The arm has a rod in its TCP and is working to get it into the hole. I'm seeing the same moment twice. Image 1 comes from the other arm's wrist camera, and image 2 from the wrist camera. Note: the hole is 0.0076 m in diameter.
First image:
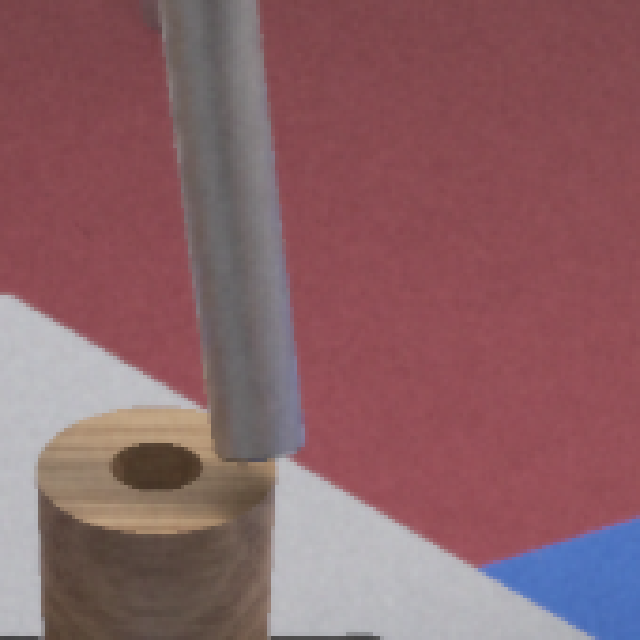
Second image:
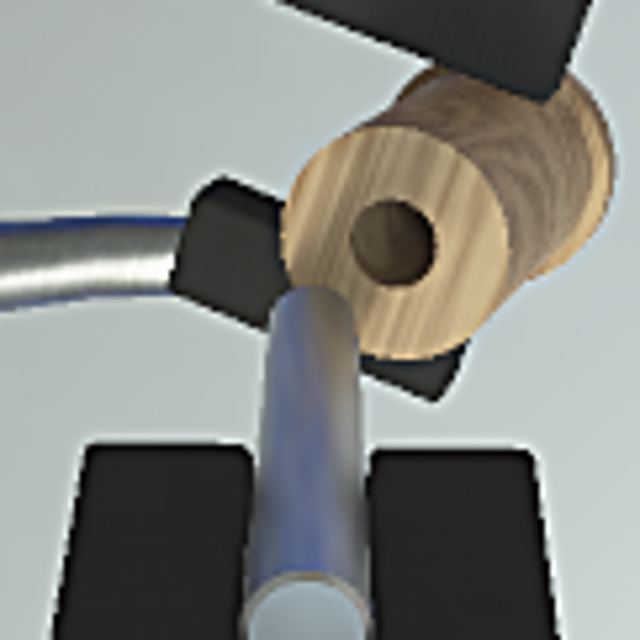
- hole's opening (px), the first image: x=156, y=466
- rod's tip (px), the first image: x=260, y=452
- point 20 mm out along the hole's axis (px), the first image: x=156, y=240
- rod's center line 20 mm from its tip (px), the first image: x=230, y=199
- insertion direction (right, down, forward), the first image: [-0.01, 0.87, 0.49]
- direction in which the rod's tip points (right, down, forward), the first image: [0.12, 0.97, 0.19]
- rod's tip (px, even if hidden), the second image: x=313, y=326
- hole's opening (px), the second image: x=393, y=244
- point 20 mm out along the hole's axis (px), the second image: x=310, y=309
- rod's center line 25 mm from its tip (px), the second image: x=310, y=422
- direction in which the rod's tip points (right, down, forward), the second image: [-0.02, -0.18, 0.98]
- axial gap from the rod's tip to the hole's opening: 3 mm
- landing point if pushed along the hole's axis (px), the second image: x=326, y=315
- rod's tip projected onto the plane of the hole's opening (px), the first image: x=258, y=488

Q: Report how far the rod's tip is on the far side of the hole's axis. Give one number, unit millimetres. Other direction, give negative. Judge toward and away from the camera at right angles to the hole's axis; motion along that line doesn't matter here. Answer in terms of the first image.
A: -3

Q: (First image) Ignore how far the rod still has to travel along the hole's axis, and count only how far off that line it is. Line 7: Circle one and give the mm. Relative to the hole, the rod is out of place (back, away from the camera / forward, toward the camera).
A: Forward, toward the camera, 3 mm

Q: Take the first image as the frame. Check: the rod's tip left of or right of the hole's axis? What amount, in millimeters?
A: right, 8 mm

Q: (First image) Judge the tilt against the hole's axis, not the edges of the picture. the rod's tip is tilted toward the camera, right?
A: yes

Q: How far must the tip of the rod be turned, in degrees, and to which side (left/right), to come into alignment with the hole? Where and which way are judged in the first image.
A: 8 degrees, left

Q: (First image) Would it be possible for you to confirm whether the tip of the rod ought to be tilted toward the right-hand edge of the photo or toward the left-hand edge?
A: It ought to be tilted toward the left-hand edge.

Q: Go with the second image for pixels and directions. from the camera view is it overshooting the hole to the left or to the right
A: to the left

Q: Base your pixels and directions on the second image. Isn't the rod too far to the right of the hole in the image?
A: No
